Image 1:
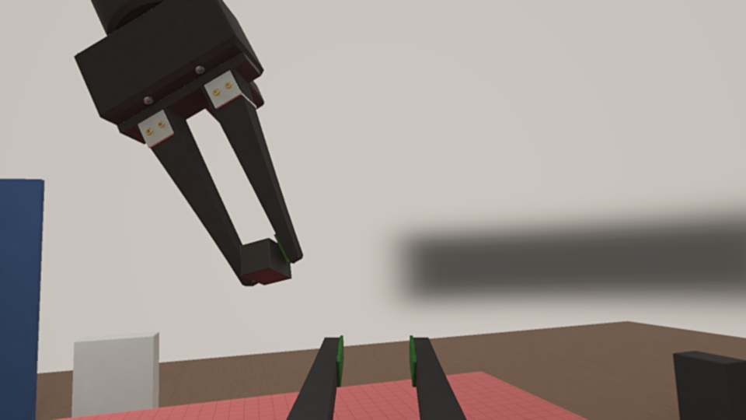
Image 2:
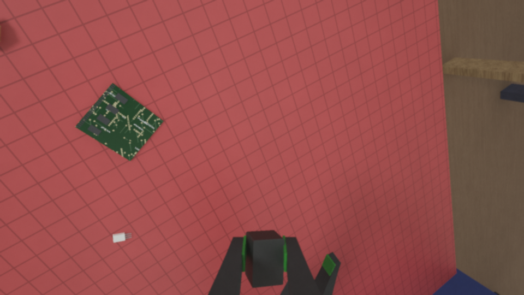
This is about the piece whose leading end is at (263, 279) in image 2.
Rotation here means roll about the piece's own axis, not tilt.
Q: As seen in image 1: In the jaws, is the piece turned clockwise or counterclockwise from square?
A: Clockwise
